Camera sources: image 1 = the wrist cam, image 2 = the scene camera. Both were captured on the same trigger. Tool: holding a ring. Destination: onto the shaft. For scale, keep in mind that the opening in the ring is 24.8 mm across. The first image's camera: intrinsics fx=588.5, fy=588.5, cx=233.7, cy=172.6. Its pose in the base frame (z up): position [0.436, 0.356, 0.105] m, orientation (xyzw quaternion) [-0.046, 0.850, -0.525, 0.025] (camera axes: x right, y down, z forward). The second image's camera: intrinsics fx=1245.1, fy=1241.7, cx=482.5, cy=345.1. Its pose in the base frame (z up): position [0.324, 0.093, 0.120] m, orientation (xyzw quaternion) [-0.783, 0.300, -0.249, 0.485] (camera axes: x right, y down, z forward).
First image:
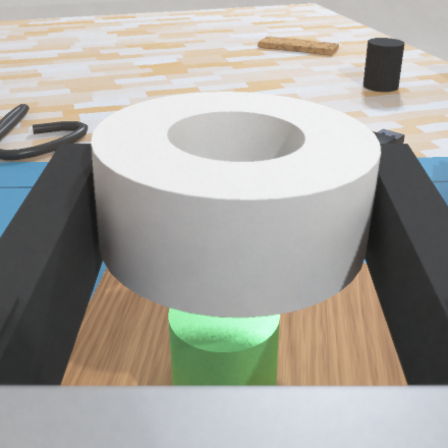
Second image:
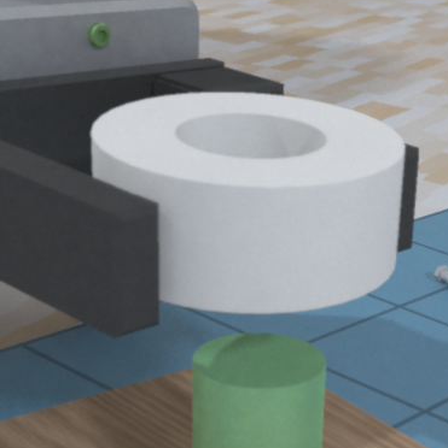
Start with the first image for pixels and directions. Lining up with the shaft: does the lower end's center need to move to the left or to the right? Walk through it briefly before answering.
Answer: Lower end at [232, 234], shaft at [224, 312]
Gap along the axis ≈ 20.5 mm
Pushed straight on, it lands at [232, 317]
Its miss has a component of 8.1 px to the right
Scale that way ≈ 4.73 px/mm
Offset = 8.1 / 4.73 = 1.7 mm
=> left
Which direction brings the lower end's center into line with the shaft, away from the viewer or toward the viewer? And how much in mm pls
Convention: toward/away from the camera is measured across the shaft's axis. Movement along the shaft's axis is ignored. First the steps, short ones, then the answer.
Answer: The first image: lower end at [232, 234], shaft at [224, 312]
The second image: lower end at [249, 252], shaft at [260, 359]
Let g be the gap along the axis, d the offset away from the first image's camera, and s the offset to the right in the first image
s ≈ 1.7 mm
In the first image it looks 14.7 mm out along the axis: 0.77 g + 0.64 d - 0.01 s = 14.7
In the second image it looks 18.6 mm out along the axis: 0.9 g - 0.31 d - 0.29 s = 18.6
Solving: g = 20.6 mm, d = -1.8 mm
=> away, 1.8 mm
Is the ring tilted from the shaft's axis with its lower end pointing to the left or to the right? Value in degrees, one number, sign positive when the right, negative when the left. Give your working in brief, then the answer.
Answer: Lower end at [232, 234]
20 mm back along its center line: [236, 139]
If it were straight, that would be at [233, 140]
The difference has a component of 2.9 px to the right
At about 5.56 px/mm, that's 2.9 / 5.56 = 0.5 mm
Its rear end leans asin(0.5 / 20) = 1° that way, so its lower end points to the left
=> -1
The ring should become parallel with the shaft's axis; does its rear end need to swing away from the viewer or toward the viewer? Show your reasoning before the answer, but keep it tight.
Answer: If it were straight, the ring would be seen about 57° from end-on
It's seen about 59° from end-on
Its rear end leans 59 - 57 = 2° away from the viewer, so its lower end points toward the viewer
=> toward
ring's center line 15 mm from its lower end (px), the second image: [251, 169]
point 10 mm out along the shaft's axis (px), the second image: [261, 308]
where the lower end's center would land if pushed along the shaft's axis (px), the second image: [246, 359]
